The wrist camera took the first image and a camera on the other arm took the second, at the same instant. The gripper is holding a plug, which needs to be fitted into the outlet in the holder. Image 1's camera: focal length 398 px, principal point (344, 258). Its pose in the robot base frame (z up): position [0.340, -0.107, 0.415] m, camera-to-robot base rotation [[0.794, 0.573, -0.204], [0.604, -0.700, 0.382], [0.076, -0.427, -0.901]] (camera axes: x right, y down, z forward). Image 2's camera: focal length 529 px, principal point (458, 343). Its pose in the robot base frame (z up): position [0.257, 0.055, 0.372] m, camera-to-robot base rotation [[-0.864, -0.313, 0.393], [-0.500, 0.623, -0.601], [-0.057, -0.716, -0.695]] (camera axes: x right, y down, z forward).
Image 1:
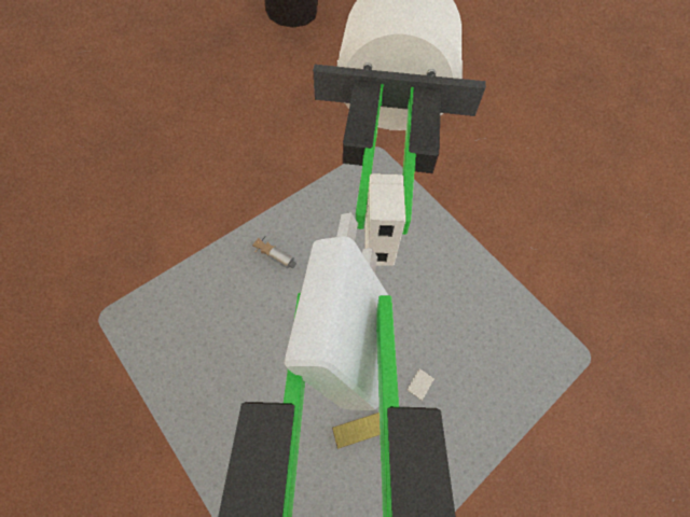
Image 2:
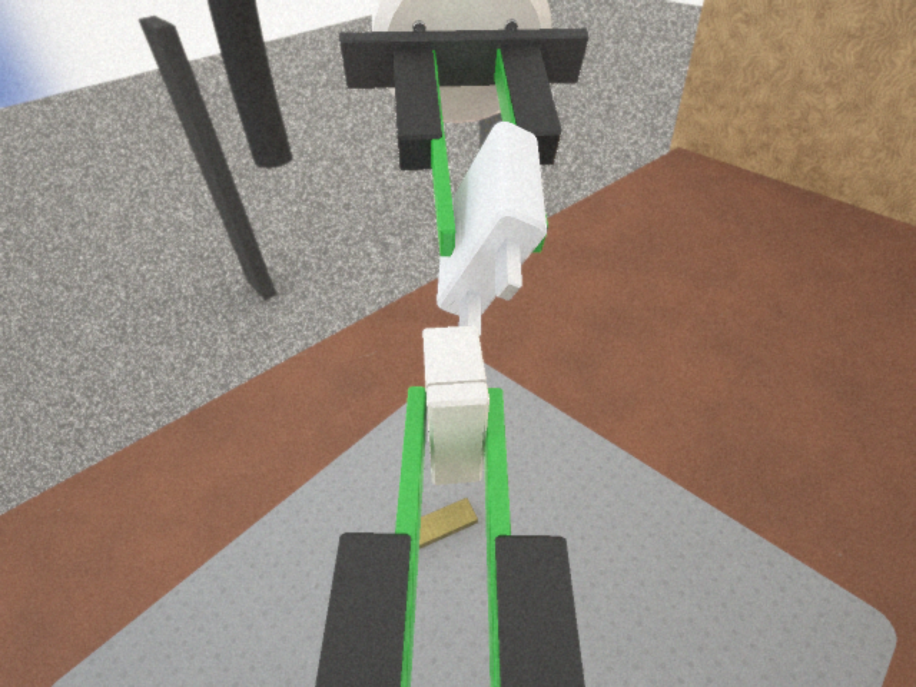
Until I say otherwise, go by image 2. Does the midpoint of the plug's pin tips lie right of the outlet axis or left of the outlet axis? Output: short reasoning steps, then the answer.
Tip at (487, 317), outlet at (450, 373)
Gap along the axis ≈ 5.7 mm
Pushed straight in, it lands at (490, 333)
Its miss has a component of 46.3 px right
Scale that way ≈ 3.72 px/mm
Offset = 46.3 / 3.72 = 12.4 mm
=> Right
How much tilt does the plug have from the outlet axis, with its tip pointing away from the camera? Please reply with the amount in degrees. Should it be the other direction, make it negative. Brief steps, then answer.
Tip at (487, 317)
50 mm back along its center line: (487, 200)
If it were straight, that would be at (467, 210)
The difference has a component of 8.7 px towards the camera
At about 2.63 px/mm, that's 8.7 / 2.63 = 3.3 mm
Its tail end leans asin(3.3 / 50) = 4° that way, so its tip points away from the camera
=> 4
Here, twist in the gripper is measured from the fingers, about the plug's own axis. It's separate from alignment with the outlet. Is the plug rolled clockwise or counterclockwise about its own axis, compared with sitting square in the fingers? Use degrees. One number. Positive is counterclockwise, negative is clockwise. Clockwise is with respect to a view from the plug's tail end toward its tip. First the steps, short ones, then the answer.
Across its tip, its midline runs from (481, 315) to (494, 319)
Square in the fingers, that would run from (480, 317) to (495, 317)
So it's rolled about 24° counterclockwise
=> 24
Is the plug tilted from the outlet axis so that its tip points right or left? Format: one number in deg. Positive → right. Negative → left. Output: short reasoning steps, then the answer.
Tip at (487, 317)
50 mm back along its center line: (487, 200)
If it were straight, that would be at (467, 210)
The difference has a component of 20.3 px right
At about 3.06 px/mm, that's 20.3 / 3.06 = 6.6 mm
Its tail end leans asin(6.6 / 50) = 8° that way, so its tip points left
=> -8
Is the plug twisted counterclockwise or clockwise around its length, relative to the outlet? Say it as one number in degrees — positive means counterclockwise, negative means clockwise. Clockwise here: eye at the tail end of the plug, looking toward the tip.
25
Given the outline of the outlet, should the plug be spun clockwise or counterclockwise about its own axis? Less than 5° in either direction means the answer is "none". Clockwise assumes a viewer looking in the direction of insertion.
Clockwise
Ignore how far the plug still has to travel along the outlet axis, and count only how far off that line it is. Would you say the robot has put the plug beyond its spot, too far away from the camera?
No
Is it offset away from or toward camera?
Toward
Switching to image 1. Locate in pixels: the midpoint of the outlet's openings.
(383, 244)
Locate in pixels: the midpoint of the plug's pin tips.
(360, 235)
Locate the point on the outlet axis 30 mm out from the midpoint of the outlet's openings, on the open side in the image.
(384, 309)
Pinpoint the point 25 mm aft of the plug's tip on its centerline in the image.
(351, 290)
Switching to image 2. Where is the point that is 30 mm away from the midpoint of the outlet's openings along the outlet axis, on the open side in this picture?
(442, 300)
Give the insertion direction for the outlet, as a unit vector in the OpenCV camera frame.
[0.10, 0.74, -0.67]
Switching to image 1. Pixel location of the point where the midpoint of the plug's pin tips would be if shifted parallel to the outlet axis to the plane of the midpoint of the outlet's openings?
(360, 223)
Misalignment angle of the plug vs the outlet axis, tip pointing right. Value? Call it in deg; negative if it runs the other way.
7
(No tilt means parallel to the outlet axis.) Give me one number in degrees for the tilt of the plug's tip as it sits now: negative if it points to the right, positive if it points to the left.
-7°
